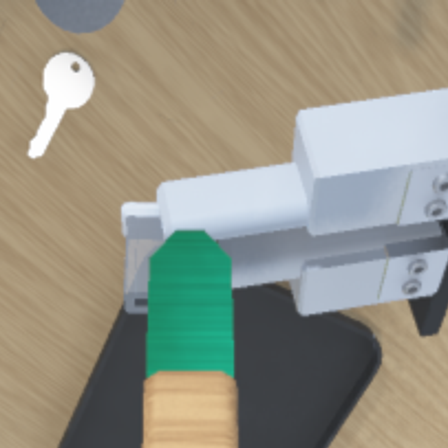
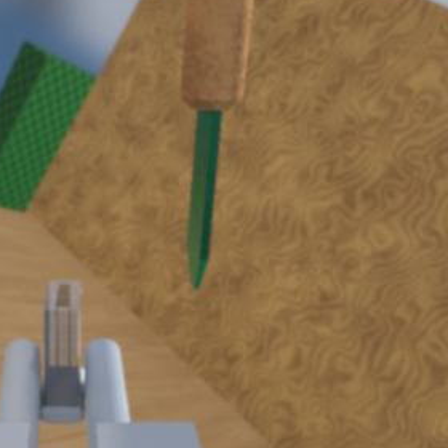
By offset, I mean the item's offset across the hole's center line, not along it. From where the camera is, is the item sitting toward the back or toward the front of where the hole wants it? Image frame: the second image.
front
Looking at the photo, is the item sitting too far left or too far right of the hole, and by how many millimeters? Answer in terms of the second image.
Too far right, 28.9 mm
